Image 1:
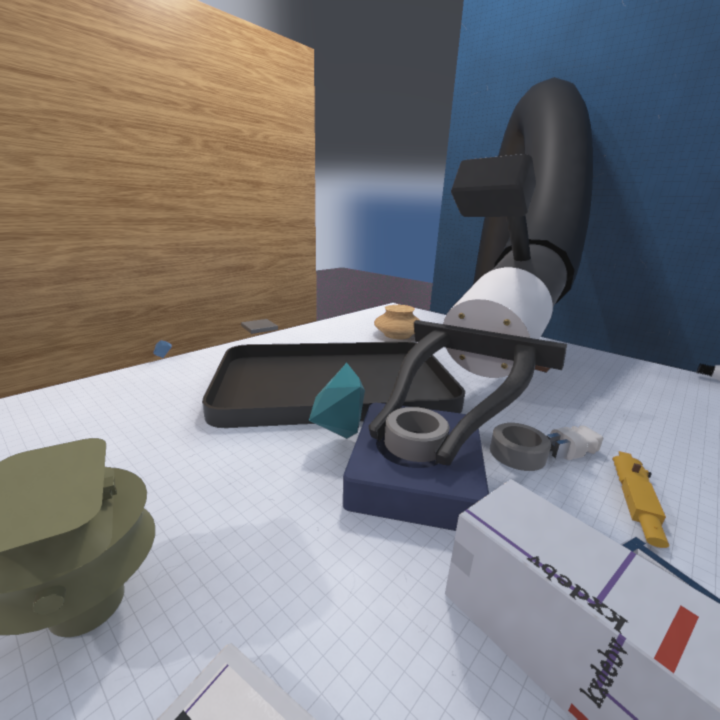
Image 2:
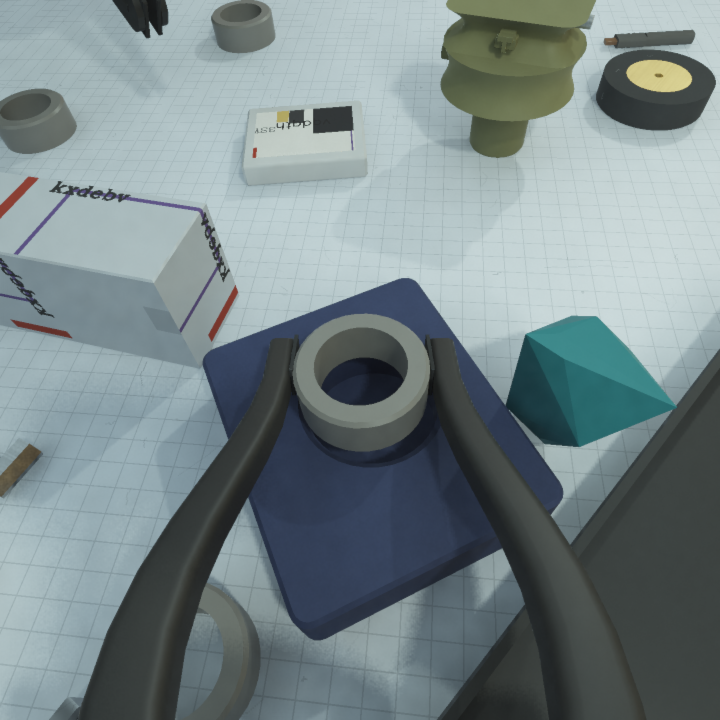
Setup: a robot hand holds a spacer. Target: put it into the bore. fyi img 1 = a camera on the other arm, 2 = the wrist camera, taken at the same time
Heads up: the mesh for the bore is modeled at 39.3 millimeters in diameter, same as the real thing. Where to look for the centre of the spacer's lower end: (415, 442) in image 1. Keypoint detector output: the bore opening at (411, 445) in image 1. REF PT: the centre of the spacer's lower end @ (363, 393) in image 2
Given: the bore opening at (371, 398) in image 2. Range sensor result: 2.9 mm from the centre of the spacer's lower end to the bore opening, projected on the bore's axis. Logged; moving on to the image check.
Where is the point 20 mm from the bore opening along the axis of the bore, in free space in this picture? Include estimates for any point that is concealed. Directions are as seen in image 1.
(414, 416)
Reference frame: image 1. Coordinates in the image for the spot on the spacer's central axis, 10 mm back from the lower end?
(416, 428)
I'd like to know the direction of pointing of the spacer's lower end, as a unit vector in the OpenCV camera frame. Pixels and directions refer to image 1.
[-0.03, 0.92, 0.39]
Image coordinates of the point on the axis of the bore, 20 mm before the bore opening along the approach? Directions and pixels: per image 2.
(368, 359)
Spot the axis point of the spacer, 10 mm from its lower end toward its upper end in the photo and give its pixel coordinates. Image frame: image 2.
(361, 374)
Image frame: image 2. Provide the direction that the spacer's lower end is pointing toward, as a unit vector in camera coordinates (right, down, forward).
[0.05, 0.56, 0.83]
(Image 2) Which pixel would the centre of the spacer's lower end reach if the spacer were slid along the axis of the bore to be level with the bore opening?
(363, 398)
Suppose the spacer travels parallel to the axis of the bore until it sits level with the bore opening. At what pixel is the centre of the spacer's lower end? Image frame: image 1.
(414, 446)
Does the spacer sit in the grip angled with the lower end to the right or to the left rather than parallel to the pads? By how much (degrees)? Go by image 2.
Right, 3 degrees
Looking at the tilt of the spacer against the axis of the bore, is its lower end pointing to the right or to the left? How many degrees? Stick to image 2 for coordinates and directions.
0 degrees
